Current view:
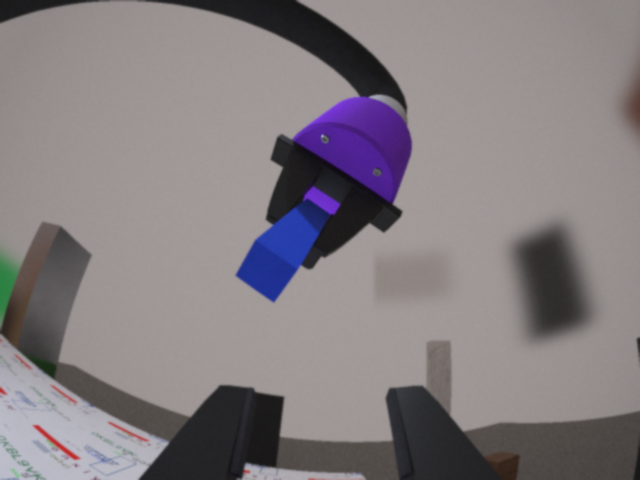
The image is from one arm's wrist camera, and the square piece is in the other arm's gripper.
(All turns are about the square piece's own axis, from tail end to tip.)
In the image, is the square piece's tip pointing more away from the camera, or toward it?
Toward
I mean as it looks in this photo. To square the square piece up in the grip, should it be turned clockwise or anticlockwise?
Anticlockwise
